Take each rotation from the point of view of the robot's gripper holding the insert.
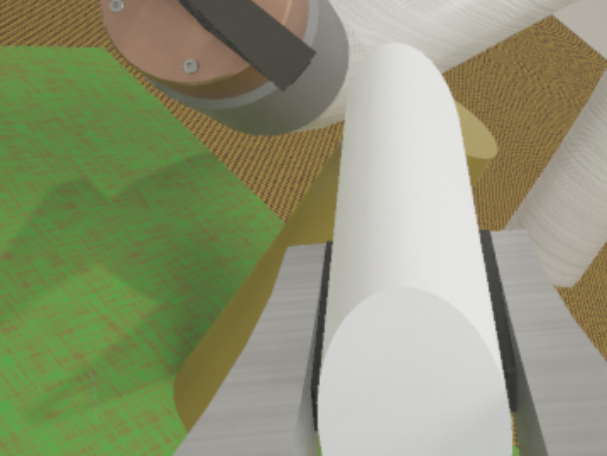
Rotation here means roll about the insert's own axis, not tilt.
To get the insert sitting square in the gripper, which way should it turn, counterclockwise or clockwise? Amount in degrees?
Clockwise, 5°
